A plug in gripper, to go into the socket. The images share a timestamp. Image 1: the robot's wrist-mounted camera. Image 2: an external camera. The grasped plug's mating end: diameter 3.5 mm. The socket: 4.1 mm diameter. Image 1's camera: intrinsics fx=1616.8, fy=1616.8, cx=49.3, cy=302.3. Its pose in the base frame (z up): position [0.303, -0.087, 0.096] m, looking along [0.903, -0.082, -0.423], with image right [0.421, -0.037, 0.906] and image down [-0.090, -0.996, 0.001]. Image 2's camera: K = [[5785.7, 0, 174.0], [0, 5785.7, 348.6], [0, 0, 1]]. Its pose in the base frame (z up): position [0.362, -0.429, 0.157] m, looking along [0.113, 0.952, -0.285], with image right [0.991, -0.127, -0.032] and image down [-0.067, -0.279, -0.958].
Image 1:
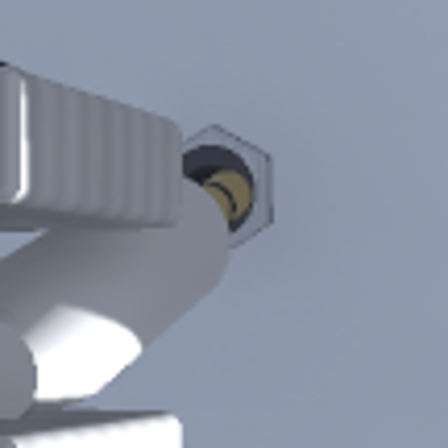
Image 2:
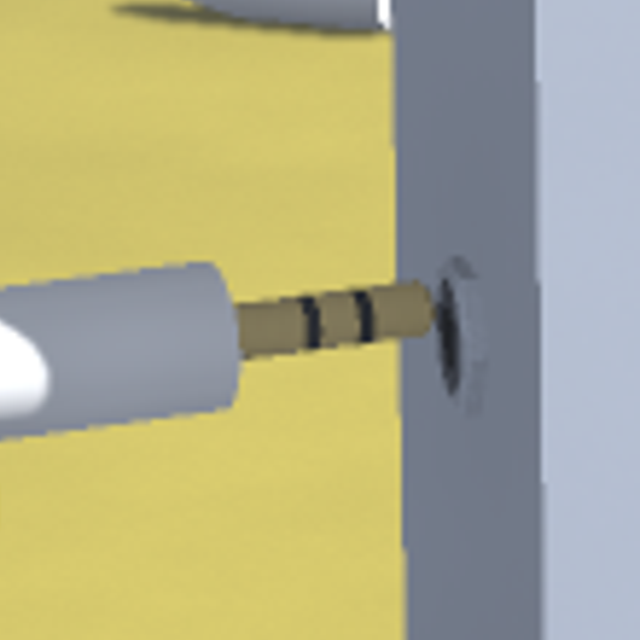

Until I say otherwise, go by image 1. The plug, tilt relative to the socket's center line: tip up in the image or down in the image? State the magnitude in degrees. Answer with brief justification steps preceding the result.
Tip at (230, 192)
30 mm back along its center line: (70, 309)
If it were straight, that would be at (65, 217)
The difference has a component of 91.7 px down in the image
At about 17.12 px/mm, that's 91.7 / 17.12 = 5.4 mm
Its tail end leans asin(5.4 / 30) = 10° that way, so its tip points up in the image
Answer: up, 10°

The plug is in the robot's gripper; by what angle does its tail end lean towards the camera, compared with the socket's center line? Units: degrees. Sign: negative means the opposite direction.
-1

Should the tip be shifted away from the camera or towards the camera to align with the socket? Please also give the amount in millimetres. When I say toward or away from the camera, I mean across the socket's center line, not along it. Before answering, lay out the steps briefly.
Image 1: tip at (230, 192), socket at (210, 191)
Image 2: tip at (428, 307), socket at (449, 337)
Let g be the gap along the axis, d the offset away from image 1's camera, and s the offset downward in image 1
s ≈ 0.3 mm
In image 1 it looks -1.5 mm out along the axis: 0.33 g + 0.94 d = -1.5
In image 2 it looks 1.2 mm out along the axis: 0.98 g + 0.03 d - 0.18 s = 1.2
Solving: g = 1.3 mm, d = -2.1 mm
Answer: away, 2.1 mm
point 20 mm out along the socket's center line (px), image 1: (107, 206)
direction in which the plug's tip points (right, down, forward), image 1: [0.41, -0.29, 0.87]
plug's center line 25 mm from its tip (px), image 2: (44, 358)
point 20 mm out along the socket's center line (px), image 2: (130, 360)
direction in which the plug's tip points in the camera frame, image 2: [0.95, -0.13, 0.30]
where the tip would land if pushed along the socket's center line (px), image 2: (448, 305)
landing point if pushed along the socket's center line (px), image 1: (236, 191)

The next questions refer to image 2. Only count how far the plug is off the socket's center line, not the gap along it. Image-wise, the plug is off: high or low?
High

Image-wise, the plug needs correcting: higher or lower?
Lower
